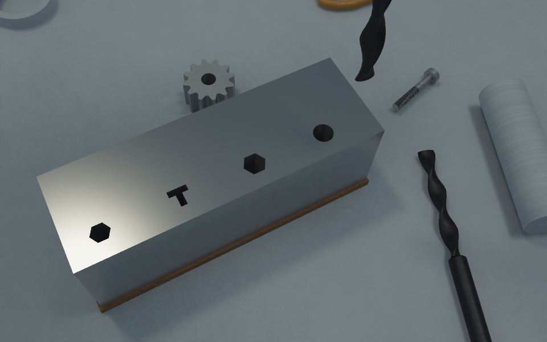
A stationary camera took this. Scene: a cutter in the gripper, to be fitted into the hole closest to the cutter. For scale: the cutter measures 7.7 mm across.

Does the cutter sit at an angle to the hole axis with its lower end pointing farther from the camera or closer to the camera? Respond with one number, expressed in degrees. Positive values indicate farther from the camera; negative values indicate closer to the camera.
-11

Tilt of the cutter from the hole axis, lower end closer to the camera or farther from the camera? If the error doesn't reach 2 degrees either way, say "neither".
Closer

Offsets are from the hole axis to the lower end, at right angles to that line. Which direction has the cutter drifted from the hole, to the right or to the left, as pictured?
It has drifted to the right.

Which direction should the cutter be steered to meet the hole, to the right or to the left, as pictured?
It should be steered to the left.

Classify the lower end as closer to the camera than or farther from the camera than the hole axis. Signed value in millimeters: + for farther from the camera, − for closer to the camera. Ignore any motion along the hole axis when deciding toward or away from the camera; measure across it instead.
-1.6

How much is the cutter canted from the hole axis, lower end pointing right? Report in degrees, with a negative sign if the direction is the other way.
3

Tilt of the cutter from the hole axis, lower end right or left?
Right

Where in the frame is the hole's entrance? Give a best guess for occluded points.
(323, 132)

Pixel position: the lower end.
(364, 76)

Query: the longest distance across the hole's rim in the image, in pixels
21

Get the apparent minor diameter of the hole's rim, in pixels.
17

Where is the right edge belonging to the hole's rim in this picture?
(333, 135)

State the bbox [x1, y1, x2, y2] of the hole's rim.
[313, 124, 333, 141]

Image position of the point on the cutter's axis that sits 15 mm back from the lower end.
(372, 38)

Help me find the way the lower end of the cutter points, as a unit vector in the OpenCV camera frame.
[-0.03, 0.65, 0.76]

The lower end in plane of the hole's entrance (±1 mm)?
No

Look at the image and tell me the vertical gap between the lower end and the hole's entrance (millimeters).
39.6

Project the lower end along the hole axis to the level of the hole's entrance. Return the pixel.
(346, 141)

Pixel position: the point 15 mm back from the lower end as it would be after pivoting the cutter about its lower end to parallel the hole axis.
(373, 44)
